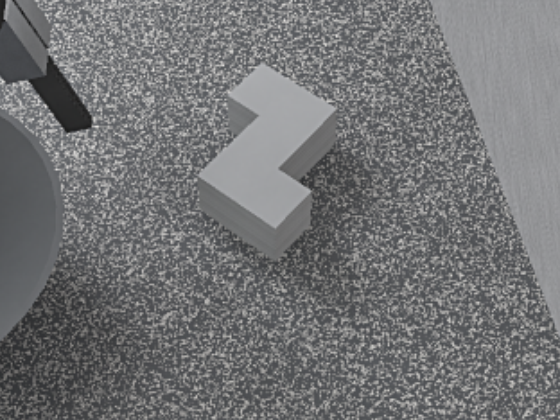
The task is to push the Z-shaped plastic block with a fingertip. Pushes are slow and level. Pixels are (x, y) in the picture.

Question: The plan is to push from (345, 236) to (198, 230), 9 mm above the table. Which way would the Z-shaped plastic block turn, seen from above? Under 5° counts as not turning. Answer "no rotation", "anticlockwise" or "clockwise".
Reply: clockwise

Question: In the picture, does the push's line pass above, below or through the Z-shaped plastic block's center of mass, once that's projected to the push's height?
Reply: Below it
